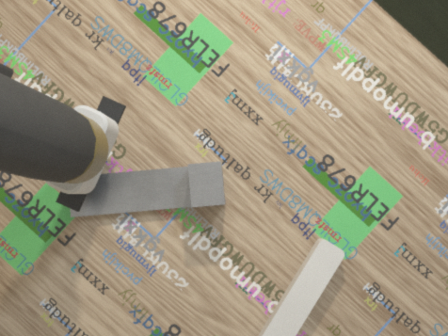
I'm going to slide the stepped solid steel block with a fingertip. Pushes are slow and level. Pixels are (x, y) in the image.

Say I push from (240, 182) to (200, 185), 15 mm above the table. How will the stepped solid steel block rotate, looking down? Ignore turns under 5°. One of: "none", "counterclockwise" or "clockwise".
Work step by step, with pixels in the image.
In the image, it goes mostly left.
The center of mass is at (172, 188).
The push's line passes through the center of mass.
Pushing left, through the center of mass, slides it with almost no turn.
Answer: none
